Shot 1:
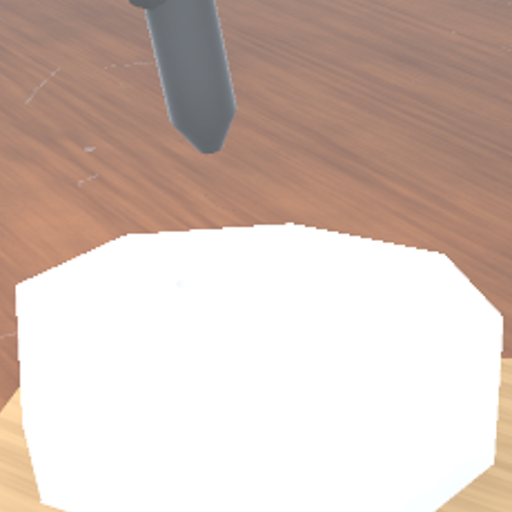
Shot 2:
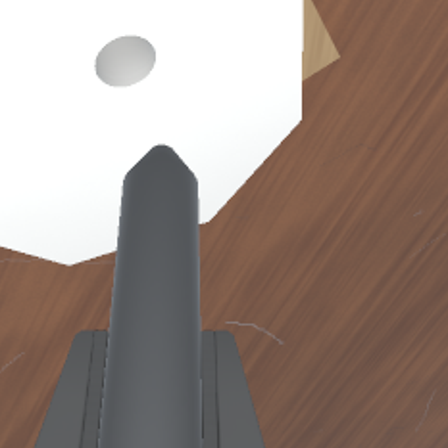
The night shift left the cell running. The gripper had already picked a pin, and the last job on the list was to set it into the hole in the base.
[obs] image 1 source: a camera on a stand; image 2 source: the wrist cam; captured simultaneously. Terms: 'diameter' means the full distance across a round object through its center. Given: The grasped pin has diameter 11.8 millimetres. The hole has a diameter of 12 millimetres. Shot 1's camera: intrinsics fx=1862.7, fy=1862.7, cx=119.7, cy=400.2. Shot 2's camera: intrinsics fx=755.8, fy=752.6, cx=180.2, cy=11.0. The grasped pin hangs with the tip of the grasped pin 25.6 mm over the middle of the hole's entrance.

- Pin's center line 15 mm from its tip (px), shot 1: (194, 72)
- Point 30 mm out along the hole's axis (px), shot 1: (208, 121)
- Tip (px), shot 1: (210, 147)
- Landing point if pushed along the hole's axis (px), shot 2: (123, 65)
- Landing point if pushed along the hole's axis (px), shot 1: (211, 284)

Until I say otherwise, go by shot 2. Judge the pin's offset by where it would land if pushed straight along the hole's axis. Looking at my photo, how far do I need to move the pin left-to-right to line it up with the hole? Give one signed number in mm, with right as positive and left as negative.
+0.6 mm
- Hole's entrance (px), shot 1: (209, 283)
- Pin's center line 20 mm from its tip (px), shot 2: (157, 254)
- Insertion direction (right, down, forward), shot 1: [0.02, 0.91, 0.40]
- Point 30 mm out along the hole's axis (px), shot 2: (172, 168)
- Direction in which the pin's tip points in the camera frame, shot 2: [0.01, -0.56, 0.83]

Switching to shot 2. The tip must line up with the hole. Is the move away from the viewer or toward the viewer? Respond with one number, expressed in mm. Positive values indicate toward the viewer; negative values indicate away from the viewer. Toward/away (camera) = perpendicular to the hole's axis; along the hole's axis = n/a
+0.6
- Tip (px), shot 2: (161, 154)
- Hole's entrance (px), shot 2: (125, 61)

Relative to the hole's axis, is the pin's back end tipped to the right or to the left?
Left
